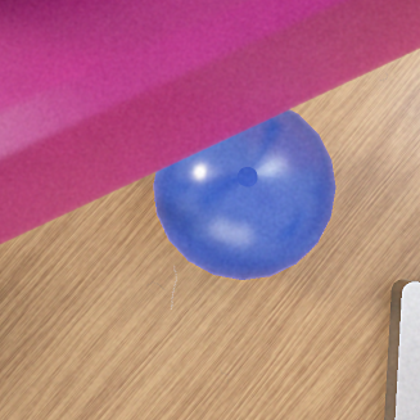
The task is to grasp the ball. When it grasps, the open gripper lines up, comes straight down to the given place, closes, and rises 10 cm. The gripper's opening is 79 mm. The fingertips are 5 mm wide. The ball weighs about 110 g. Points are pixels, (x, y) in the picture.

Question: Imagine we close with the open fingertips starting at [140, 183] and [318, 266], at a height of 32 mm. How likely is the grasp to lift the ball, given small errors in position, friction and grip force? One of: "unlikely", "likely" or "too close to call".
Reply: too close to call
